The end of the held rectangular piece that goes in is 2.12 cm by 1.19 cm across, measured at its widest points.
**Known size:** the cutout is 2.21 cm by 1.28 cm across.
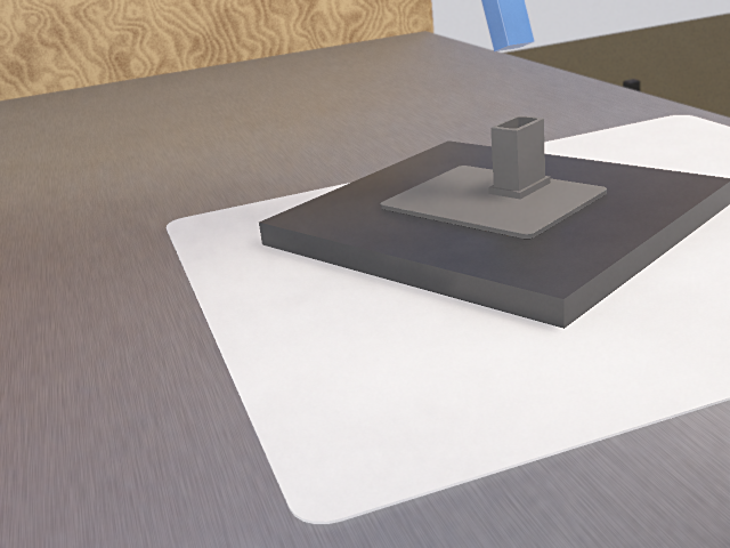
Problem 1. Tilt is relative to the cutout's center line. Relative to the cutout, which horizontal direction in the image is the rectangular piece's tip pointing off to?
Right

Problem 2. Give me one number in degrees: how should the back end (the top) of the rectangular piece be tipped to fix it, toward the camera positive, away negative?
+17°
